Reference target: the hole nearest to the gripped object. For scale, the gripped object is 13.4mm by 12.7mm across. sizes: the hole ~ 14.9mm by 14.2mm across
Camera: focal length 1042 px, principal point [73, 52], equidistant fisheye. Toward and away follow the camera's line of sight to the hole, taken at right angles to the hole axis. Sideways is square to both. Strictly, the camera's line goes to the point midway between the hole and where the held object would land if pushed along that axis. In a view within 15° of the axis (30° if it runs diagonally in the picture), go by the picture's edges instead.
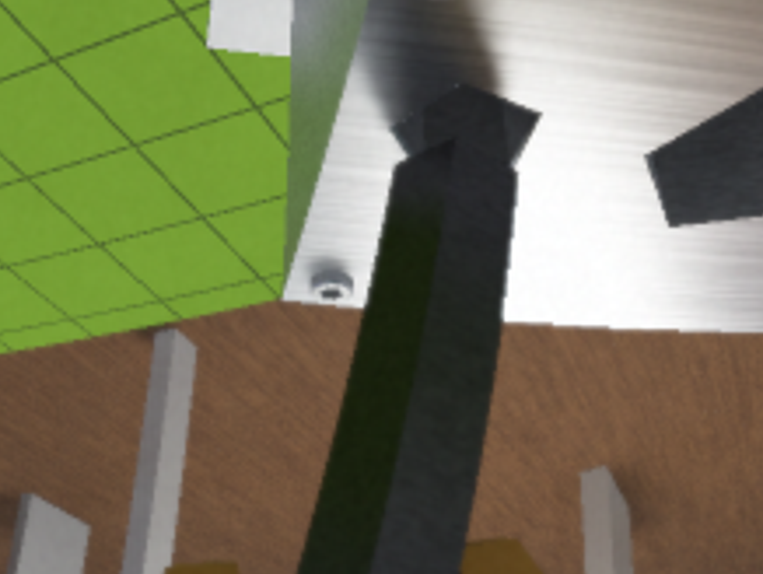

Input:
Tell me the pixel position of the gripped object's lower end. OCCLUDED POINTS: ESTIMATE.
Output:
[458, 175]

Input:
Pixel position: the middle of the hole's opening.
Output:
[467, 137]

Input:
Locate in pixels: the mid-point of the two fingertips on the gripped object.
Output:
[337, 571]

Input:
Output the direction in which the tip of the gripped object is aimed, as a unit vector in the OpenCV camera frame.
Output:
[0.34, -0.72, 0.61]

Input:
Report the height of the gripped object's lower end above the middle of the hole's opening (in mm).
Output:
2.2 mm

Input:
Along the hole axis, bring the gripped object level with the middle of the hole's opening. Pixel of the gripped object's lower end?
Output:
[456, 158]

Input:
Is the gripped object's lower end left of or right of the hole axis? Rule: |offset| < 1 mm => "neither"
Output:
Left

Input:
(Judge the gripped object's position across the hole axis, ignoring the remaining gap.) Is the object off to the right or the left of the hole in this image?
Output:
The left

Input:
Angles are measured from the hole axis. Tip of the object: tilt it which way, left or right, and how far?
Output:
11° to the left

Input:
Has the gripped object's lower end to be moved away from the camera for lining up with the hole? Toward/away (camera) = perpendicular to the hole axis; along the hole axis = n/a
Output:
No
